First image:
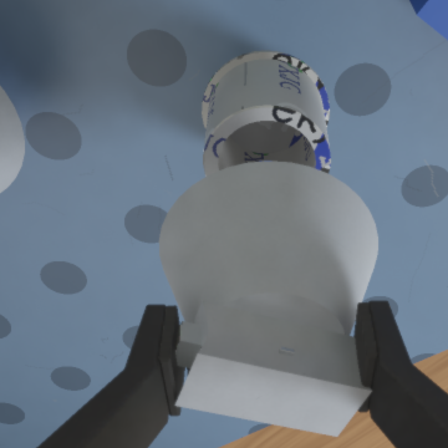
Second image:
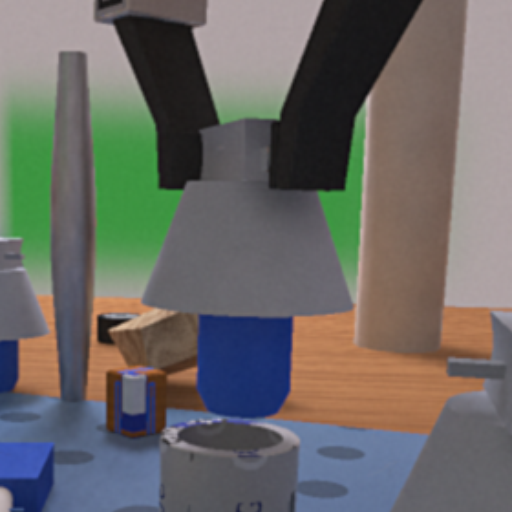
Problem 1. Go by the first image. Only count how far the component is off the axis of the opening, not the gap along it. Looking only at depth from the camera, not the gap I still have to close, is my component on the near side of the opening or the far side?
It's on the far side.

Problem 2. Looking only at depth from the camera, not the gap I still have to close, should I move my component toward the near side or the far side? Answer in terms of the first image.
Toward the near side.

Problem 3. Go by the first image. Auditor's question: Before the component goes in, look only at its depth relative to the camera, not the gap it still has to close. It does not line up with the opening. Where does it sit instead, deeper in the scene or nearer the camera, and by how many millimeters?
Deeper in the scene, 3.8 mm
